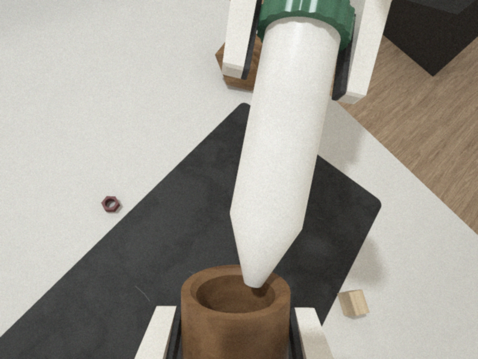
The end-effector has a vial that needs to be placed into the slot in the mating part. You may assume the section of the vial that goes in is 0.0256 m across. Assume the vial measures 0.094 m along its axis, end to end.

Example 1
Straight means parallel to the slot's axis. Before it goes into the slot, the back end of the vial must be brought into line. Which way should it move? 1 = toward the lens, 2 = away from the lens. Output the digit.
1

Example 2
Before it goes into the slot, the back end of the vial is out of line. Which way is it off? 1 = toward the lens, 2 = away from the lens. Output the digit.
2

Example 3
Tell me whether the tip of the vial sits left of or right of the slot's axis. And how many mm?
Right, 6.0 mm

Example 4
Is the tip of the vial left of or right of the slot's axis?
Right

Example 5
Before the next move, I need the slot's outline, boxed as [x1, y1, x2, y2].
[196, 270, 275, 309]

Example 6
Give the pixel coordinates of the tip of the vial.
x=252, y=283

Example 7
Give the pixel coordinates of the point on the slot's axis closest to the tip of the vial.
x=235, y=284

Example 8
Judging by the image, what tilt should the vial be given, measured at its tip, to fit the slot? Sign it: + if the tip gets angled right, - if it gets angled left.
10°

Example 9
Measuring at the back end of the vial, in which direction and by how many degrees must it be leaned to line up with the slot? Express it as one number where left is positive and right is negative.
+10°

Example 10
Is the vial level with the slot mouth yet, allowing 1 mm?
Yes

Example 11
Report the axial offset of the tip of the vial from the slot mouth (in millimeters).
0.8 mm

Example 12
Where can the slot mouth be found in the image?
x=235, y=286

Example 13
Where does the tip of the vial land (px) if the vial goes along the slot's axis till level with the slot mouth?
x=252, y=285
